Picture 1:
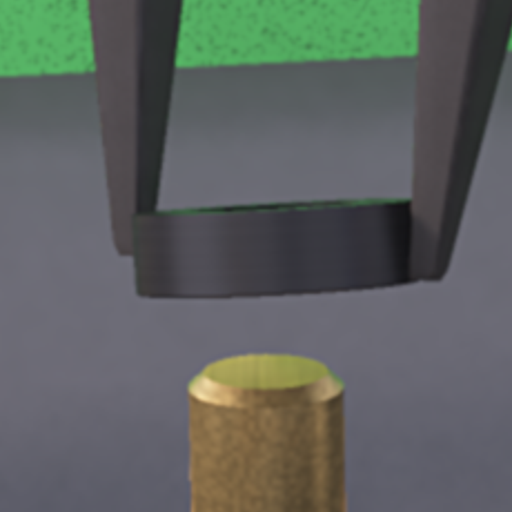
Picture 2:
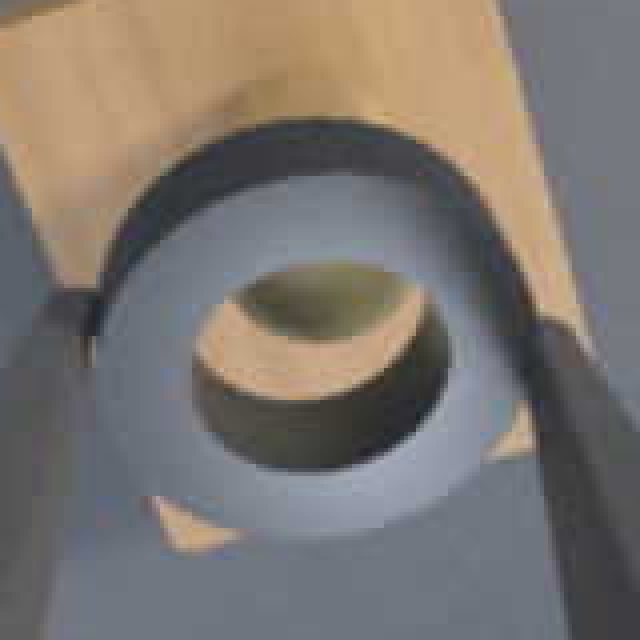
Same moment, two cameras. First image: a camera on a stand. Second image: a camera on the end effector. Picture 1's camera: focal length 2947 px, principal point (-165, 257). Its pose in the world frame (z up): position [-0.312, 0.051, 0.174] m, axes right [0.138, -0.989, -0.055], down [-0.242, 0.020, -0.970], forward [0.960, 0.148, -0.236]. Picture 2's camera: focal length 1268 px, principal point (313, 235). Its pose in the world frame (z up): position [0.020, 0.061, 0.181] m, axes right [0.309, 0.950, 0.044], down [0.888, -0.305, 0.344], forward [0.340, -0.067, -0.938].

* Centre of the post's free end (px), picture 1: (265, 371)
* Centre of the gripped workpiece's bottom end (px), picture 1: (278, 287)
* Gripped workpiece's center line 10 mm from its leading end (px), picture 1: (273, 211)
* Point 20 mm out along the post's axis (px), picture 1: (262, 223)
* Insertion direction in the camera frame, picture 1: [0.05, 0.97, 0.24]
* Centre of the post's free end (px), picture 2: (321, 258)
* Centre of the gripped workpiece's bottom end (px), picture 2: (305, 302)
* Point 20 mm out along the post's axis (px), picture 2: (333, 344)
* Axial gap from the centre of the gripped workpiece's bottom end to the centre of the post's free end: 11.6 mm
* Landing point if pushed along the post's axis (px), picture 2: (300, 256)
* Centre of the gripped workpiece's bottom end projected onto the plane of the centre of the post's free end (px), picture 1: (279, 373)
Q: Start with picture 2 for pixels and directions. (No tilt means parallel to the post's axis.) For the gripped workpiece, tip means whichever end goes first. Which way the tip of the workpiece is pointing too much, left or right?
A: It points too much to the left.
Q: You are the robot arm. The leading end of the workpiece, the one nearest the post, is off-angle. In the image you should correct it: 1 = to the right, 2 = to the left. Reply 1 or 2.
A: 1
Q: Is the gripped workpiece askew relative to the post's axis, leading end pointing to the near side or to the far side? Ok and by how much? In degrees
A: 11° to the near side
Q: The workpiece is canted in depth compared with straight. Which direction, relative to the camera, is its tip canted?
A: Toward the camera
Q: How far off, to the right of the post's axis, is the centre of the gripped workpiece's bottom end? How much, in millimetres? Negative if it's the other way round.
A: -2.0
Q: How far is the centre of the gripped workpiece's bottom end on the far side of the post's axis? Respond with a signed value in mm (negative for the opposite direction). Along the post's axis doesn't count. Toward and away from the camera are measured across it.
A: -0.5
